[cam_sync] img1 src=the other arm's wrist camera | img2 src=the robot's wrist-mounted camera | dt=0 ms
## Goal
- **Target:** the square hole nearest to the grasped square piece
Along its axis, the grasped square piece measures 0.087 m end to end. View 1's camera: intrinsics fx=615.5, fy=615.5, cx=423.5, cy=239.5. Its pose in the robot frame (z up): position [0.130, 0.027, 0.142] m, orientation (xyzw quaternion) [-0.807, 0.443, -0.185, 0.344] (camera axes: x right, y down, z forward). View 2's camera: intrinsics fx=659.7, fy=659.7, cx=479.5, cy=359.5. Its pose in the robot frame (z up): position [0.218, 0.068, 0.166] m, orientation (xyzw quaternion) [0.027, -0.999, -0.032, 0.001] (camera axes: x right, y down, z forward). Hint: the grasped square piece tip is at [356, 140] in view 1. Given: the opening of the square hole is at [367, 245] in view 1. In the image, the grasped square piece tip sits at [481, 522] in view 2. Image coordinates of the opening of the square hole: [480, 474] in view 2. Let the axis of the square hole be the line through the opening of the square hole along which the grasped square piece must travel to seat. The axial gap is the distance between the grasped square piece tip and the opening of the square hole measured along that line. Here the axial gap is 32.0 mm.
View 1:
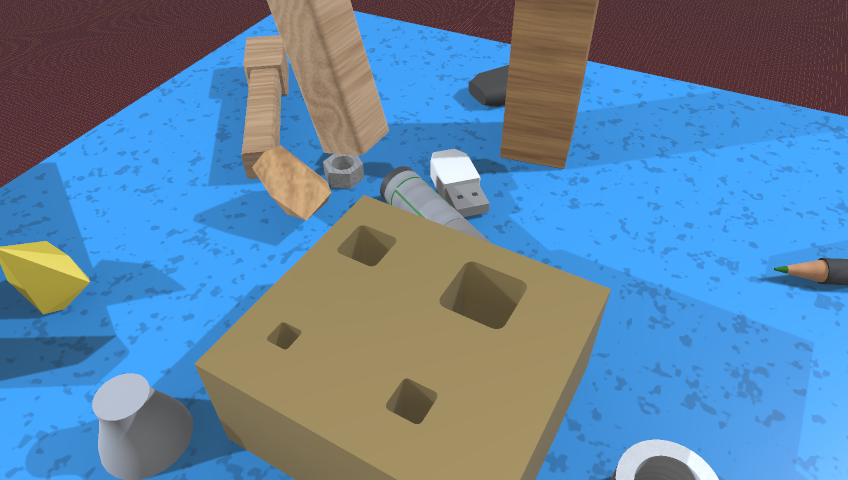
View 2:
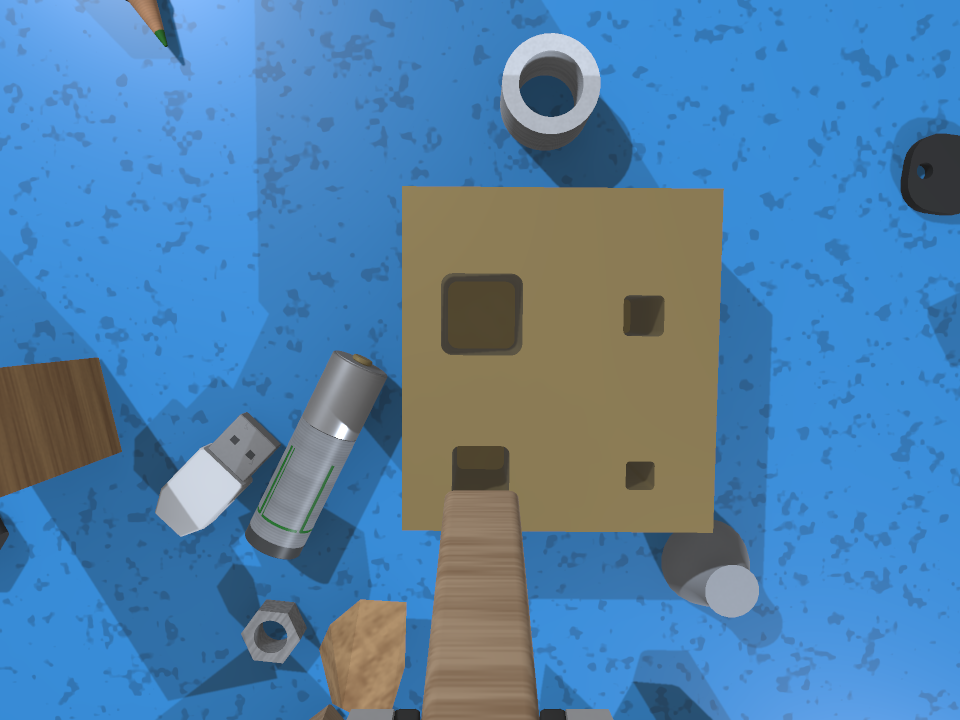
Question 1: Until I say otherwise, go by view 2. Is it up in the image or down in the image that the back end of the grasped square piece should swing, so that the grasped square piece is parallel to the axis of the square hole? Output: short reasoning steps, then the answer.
Leading end at [481, 522]
30 mm back along its center line: [480, 669]
If it were straight, that would be at [482, 606]
The difference has a component of 68.3 px down in the image
At about 8.58 px/mm, that's 68.3 / 8.58 = 8.0 mm
Its back end leans asin(8.0 / 30) = 15° that way, so its leading end points up in the image
=> Up
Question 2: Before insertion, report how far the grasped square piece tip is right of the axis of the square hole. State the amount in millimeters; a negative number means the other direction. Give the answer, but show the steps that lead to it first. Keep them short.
Leading end at [481, 522], square hole at [480, 474]
Gap along the axis ≈ 32.0 mm
Pushed straight in, it lands at [481, 474]
Its miss has a component of 0.7 px right
Scale that way ≈ 4.86 px/mm
Offset = 0.7 / 4.86 = 0.1 mm
=> 0.1
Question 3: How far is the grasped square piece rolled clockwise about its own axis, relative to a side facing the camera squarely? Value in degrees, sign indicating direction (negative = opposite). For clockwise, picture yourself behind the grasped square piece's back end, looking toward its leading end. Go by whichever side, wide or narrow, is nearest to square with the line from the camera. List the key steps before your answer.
Across its leading end, its midline runs from [445, 522] to [518, 522]
Square to the camera, that would run from [445, 522] to [518, 523]
So it's rolled about 0°
=> 0
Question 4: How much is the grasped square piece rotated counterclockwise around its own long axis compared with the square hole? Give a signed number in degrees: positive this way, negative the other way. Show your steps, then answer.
Across its leading end, its midline runs from [445, 522] to [518, 522]
Matched to the square hole, that would run from [445, 522] to [518, 523]
So it's rolled about 0°
=> 0
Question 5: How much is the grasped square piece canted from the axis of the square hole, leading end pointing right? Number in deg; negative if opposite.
0
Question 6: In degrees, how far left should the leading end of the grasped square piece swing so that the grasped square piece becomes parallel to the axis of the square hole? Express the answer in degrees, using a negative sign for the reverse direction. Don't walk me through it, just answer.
0
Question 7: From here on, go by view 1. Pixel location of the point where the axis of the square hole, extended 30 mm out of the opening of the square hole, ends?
[357, 147]
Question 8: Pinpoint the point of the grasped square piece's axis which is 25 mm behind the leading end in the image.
[318, 27]
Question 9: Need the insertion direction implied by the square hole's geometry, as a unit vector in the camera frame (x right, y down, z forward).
[0.01, 0.72, 0.69]
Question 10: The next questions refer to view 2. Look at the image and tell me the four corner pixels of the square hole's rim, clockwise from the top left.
[451, 445], [509, 446], [509, 503], [451, 502]
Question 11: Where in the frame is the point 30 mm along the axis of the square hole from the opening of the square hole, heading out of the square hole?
[480, 518]
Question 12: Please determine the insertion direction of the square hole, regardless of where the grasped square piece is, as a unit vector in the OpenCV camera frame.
[0.00, -0.06, 1.00]
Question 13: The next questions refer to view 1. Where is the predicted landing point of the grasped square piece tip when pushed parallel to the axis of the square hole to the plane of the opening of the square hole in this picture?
[366, 245]
